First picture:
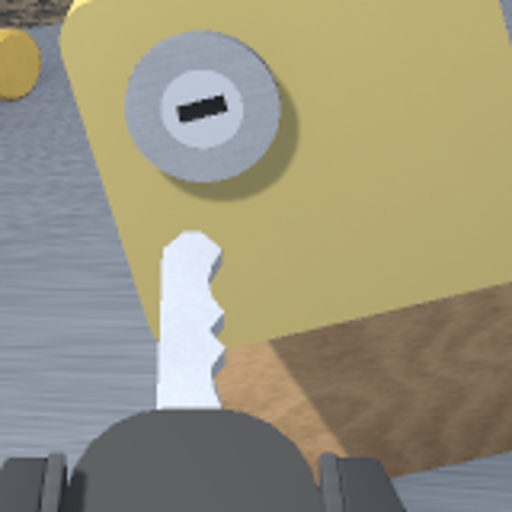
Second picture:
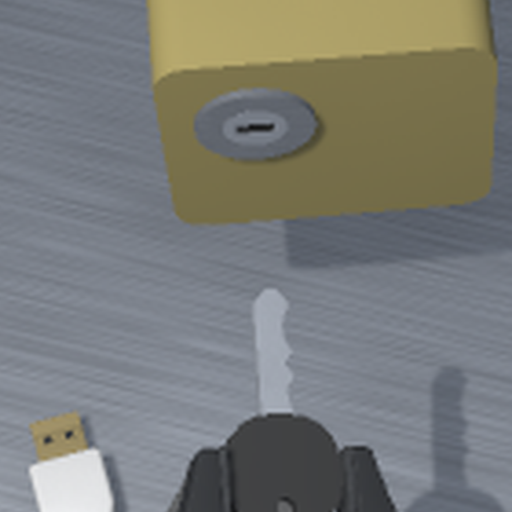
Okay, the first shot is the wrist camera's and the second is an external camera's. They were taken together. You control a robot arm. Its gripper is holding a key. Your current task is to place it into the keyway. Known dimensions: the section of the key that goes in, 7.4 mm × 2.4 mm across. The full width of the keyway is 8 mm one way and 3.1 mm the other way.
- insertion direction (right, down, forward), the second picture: [-0.11, -0.91, 0.40]
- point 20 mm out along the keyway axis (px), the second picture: [262, 212]
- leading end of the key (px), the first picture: [192, 239]
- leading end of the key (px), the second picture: [268, 291]
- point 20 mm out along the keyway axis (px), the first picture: [197, 169]
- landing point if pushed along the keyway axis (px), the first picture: [202, 110]
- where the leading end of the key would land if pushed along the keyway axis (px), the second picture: [255, 128]
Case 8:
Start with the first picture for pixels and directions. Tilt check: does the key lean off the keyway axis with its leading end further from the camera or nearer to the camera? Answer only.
nearer
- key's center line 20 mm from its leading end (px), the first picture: [192, 371]
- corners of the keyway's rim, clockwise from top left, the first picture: [175, 106], [223, 94], [228, 111], [180, 123]
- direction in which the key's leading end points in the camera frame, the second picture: [-0.09, -0.97, 0.22]
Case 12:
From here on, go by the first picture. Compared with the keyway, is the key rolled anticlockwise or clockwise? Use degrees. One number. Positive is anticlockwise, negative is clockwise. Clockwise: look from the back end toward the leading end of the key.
-17
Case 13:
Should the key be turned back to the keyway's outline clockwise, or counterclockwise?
counterclockwise
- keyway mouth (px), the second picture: [255, 128]
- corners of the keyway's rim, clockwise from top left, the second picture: [235, 126], [274, 123], [275, 130], [236, 133]
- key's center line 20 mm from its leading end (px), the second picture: [275, 386]
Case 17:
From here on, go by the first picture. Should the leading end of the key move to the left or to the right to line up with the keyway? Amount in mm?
left, 0.1 mm
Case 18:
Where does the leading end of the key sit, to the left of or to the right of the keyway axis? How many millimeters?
right, 0.1 mm
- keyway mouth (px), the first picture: [202, 109]
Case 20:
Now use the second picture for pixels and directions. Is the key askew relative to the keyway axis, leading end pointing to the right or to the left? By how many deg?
right, 1 degree
